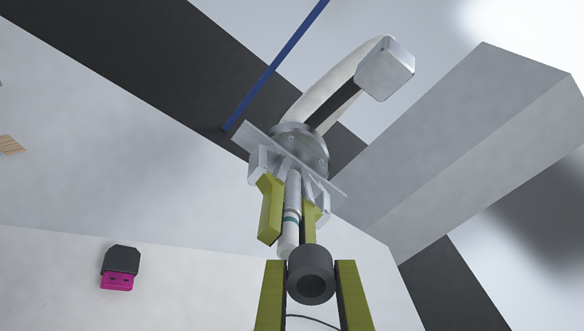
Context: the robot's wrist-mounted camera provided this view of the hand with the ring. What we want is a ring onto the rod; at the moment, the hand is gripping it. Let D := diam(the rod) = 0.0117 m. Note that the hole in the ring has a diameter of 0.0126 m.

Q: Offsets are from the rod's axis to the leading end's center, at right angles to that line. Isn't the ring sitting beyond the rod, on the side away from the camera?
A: No
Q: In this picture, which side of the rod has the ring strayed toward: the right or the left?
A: It has strayed toward the right.
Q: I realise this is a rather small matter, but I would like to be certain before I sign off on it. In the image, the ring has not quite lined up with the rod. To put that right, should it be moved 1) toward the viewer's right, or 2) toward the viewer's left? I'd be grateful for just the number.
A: 2
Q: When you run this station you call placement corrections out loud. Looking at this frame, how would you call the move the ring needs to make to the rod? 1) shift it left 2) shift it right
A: 1
